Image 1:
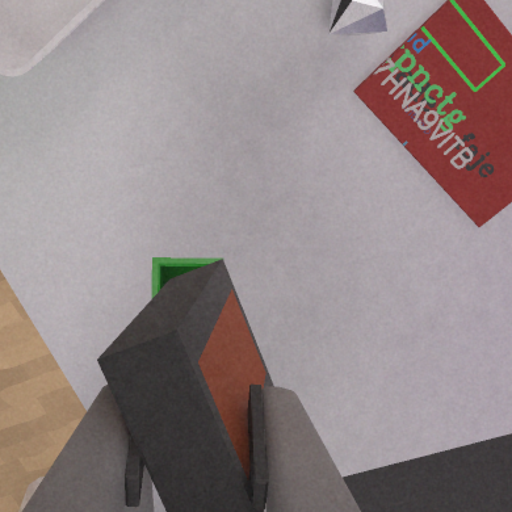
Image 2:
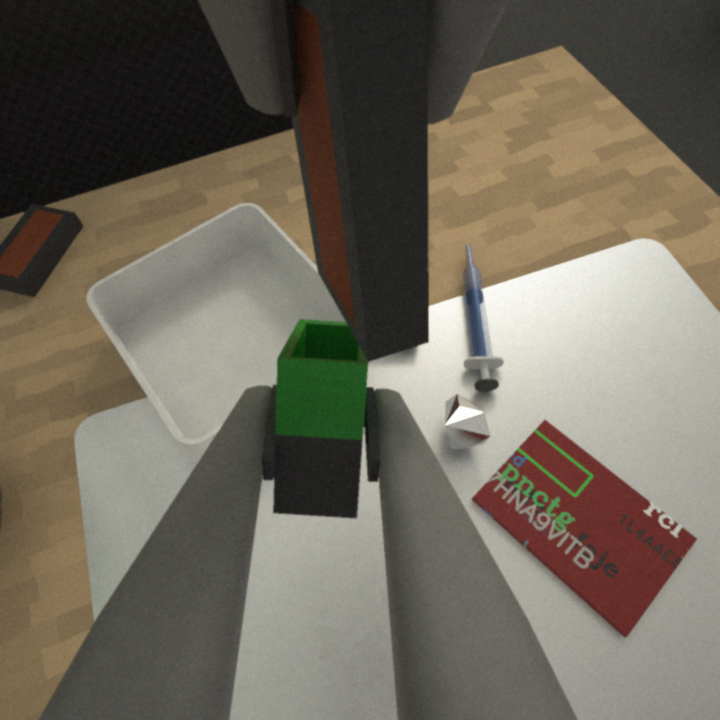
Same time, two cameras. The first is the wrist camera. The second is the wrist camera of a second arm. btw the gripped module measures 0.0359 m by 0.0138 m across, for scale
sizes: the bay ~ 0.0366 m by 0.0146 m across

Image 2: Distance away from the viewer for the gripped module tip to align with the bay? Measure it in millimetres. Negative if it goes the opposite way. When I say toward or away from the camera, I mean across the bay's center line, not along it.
2.7

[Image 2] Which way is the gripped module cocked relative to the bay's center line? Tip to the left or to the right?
right

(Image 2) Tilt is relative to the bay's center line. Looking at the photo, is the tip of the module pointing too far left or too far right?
It's pointing too far right.

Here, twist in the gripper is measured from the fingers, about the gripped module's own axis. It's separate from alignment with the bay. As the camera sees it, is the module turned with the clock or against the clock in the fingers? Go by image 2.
against

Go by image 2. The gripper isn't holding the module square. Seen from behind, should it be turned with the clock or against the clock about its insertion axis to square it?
It should be turned with the clock.

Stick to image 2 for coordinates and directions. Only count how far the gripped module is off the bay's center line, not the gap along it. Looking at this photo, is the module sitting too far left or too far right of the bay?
It's sitting too far right.

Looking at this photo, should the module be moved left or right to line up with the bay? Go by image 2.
It should be moved left.

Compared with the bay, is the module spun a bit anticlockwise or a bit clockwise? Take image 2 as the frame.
anticlockwise

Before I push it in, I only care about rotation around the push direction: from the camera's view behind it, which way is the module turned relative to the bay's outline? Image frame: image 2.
Counterclockwise

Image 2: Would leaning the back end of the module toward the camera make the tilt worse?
Yes

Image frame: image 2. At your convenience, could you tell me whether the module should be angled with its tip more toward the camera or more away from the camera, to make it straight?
Toward
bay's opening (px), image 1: [187, 333]
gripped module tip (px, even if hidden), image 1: [224, 335]
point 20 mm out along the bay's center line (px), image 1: [187, 313]
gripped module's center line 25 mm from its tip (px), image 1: [212, 366]
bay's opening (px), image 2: [328, 338]
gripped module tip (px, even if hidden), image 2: [369, 307]
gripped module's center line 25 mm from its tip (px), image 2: [359, 211]
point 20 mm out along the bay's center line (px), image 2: [333, 254]
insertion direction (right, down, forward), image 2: [-0.07, 0.96, 0.27]
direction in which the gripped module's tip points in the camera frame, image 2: [0.09, 0.72, 0.69]
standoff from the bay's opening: 8.6 mm
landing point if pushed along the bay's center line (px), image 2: [366, 343]
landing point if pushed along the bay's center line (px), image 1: [223, 343]
